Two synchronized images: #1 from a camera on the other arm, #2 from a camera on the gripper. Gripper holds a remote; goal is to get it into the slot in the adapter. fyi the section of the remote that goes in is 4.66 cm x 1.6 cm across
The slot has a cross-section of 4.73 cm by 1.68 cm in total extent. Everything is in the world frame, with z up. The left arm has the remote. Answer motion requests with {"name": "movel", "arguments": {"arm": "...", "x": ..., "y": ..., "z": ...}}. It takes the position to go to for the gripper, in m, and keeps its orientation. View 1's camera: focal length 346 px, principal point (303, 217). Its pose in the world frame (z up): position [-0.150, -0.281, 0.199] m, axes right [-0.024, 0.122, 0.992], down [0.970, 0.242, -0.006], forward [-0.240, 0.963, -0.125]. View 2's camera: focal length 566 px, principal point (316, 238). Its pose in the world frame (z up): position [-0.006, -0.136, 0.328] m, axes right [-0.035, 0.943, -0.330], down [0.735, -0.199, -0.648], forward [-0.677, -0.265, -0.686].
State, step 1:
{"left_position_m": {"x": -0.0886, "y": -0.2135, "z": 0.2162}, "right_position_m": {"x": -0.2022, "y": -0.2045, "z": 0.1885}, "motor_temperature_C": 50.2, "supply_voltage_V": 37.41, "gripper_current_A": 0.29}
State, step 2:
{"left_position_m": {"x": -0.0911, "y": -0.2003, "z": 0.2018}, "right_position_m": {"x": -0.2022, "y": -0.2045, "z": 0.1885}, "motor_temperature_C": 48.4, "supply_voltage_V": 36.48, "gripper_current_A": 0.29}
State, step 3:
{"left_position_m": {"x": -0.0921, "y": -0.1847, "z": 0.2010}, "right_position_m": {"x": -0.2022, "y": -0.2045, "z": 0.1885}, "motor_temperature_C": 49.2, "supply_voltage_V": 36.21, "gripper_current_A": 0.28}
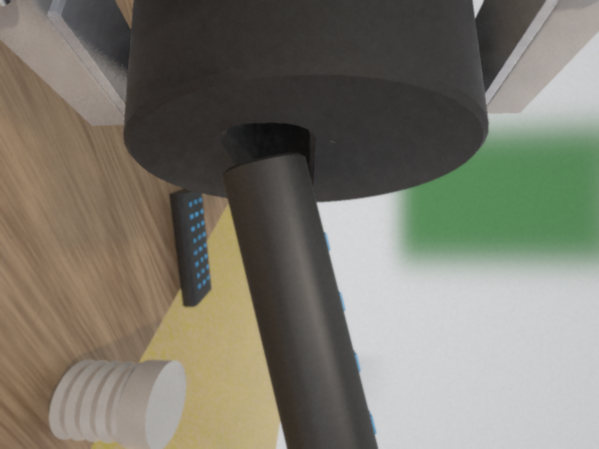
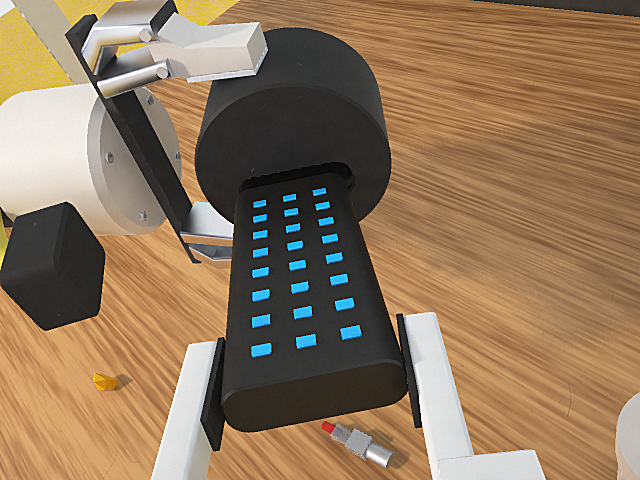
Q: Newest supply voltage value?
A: 36.21 V
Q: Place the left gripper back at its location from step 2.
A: {"name": "movel", "arguments": {"arm": "left", "x": -0.0911, "y": -0.2003, "z": 0.2018}}
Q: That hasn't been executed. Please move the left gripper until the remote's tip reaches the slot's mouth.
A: {"name": "movel", "arguments": {"arm": "left", "x": -0.0962, "y": -0.1821, "z": 0.2025}}
